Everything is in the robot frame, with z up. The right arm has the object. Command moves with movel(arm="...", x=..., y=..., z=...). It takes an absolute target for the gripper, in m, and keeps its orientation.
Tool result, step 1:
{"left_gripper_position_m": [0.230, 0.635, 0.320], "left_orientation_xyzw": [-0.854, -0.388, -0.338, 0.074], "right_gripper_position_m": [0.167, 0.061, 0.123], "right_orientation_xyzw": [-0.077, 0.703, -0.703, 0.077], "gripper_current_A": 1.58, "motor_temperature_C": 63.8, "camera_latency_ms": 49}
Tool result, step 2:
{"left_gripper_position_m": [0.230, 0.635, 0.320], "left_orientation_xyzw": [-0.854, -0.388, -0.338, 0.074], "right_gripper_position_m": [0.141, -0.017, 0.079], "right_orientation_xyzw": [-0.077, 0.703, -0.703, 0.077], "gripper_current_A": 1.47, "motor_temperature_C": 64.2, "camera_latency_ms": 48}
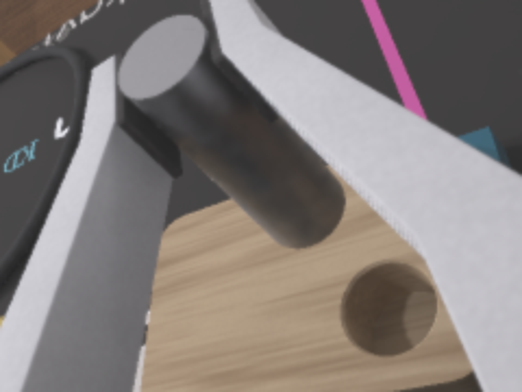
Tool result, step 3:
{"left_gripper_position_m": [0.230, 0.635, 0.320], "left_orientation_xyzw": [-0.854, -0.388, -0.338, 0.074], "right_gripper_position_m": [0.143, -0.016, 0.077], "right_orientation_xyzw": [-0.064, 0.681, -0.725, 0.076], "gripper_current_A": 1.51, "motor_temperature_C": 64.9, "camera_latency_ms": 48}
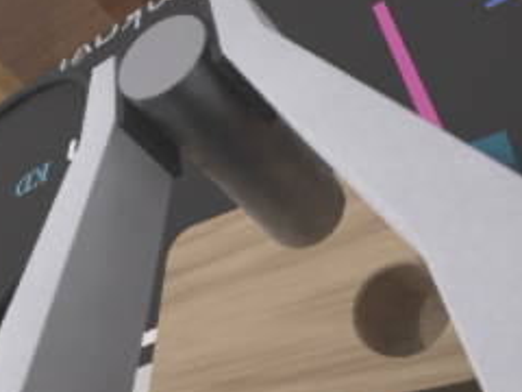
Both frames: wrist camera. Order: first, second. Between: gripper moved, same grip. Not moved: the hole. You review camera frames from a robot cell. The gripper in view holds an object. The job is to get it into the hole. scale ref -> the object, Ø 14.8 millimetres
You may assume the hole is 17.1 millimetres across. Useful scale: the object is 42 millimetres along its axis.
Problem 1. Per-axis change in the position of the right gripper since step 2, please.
[0.002, 0.001, -0.002]
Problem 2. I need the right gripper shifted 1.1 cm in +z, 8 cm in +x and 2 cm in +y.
movel(arm="right", x=0.223, y=0.004, z=0.088)
